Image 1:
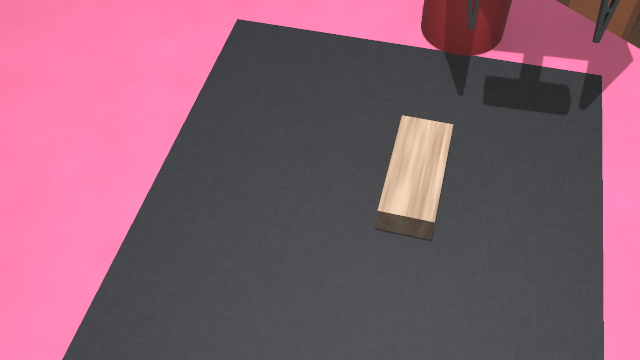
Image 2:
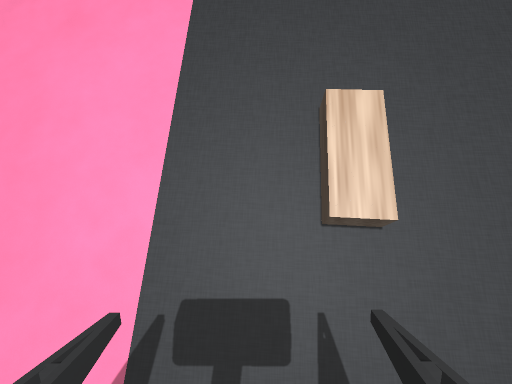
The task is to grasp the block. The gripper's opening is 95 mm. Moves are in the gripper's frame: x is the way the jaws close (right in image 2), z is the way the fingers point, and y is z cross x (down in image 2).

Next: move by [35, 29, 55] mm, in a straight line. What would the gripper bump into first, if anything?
Nothing
